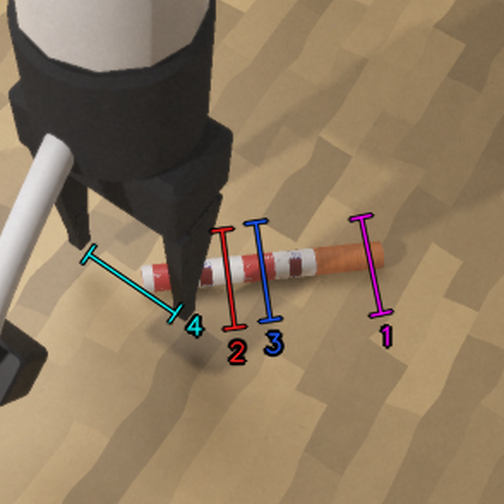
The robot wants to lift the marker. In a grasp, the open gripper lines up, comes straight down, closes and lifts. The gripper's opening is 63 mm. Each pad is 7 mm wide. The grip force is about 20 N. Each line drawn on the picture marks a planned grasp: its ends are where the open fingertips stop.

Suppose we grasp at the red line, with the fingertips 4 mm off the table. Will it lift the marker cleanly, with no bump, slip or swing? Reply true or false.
true
